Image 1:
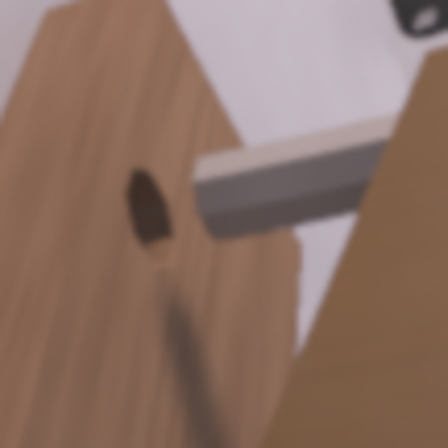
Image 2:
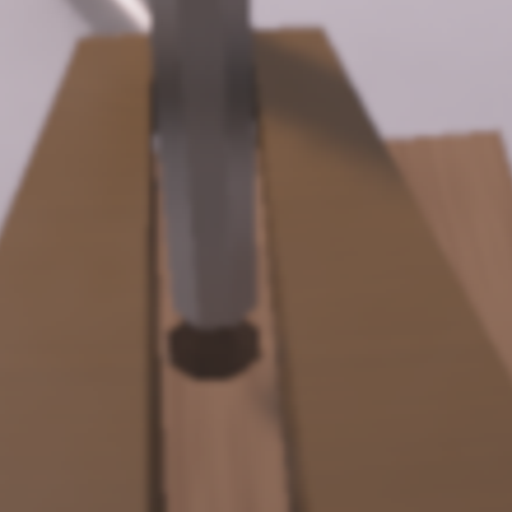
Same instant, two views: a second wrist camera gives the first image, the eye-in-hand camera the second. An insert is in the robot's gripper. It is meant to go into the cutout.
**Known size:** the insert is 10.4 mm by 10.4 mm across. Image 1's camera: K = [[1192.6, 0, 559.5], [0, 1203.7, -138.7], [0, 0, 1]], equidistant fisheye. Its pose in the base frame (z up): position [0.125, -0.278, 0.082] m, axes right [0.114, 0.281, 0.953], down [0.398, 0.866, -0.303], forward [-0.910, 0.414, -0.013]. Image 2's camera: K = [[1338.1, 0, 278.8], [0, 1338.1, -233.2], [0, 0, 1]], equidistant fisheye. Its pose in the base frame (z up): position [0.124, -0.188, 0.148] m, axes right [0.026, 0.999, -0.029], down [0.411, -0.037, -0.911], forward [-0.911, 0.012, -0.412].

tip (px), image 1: (211, 200)
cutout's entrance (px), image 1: (151, 216)
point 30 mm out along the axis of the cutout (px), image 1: (373, 156)
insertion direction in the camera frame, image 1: [-0.95, 0.30, 0.01]
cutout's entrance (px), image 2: (213, 344)
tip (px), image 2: (214, 296)
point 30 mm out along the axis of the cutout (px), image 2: (197, 168)
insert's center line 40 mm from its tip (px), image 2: (201, 45)
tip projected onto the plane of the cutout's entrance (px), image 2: (218, 338)
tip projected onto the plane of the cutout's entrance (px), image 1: (155, 215)
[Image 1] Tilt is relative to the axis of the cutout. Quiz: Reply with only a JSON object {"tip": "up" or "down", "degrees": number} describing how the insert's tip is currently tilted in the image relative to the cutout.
{"tip": "up", "degrees": 3}
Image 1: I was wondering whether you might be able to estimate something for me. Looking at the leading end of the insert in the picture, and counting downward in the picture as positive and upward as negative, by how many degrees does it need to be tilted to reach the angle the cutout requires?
+3°
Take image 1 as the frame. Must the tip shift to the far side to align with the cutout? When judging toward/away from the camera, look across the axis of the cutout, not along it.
no
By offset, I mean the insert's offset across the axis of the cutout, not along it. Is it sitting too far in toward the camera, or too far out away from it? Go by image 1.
Too far out away from it
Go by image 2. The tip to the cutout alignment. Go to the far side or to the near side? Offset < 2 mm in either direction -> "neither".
neither
